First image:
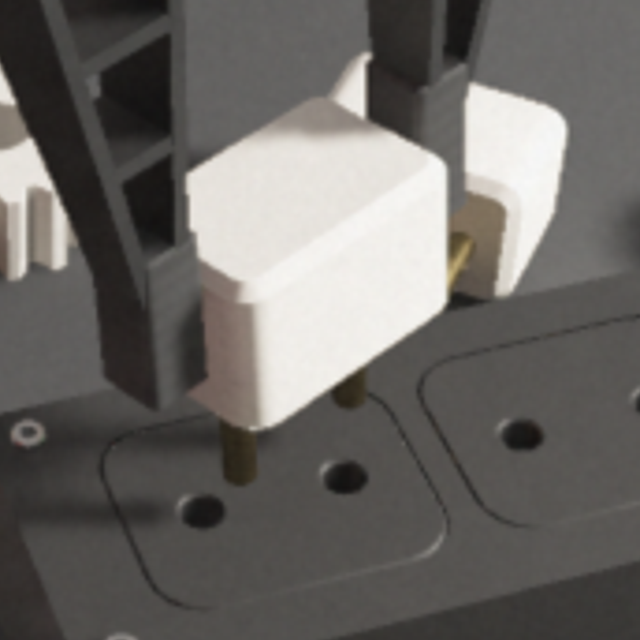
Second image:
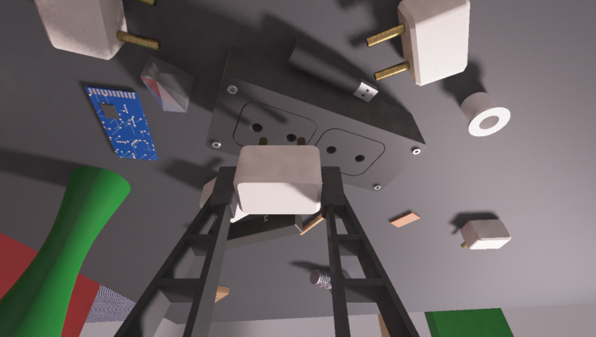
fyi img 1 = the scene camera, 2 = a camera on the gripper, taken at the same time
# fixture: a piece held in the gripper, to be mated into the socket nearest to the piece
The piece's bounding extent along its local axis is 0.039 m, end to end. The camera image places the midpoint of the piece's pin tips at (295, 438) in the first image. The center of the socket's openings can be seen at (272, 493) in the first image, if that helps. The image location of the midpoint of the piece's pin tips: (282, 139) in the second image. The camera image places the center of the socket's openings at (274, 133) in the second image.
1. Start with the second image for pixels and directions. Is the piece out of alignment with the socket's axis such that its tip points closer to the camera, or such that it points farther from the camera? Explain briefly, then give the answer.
If it were straight, the piece would be seen about 44° from end-on
It's seen about 38° from end-on
Its tail end leans 44 - 38 = 6° closer to the camera, so its tip points farther from the camera
=> Farther
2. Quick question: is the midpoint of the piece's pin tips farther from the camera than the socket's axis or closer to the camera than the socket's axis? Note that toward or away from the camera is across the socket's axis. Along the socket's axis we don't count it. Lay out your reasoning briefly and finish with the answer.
The second image: tip at (282, 139), socket at (274, 133)
The first image: tip at (295, 438), socket at (272, 493)
Let g be the gap along the axis, d the offset away from the second image's camera, and s the offset to the right in the second image
s ≈ 4.3 mm
In the second image it looks 3.2 mm out along the axis: 0.67 g + 0.74 d - 0.02 s = 3.2
In the first image it looks 7.1 mm out along the axis: 0.68 g - 0.53 d + 0.5 s = 7.1
Solving: g = 6.3 mm, d = -1.3 mm
=> Closer
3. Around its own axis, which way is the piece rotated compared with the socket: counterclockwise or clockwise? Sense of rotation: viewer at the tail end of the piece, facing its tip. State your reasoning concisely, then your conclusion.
Across its tip, its midline runs from (259, 139) to (305, 139)
Matched to the socket, that would run from (260, 132) to (303, 147)
So it's rolled about 24° counterclockwise
=> Counterclockwise
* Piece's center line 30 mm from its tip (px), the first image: (286, 248)
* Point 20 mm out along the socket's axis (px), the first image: (281, 378)
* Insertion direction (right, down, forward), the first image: [-0.03, 0.70, 0.72]
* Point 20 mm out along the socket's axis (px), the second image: (273, 161)
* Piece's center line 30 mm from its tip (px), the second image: (279, 183)
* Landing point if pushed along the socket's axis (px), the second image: (282, 131)
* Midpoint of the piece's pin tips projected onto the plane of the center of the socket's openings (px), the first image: (292, 472)
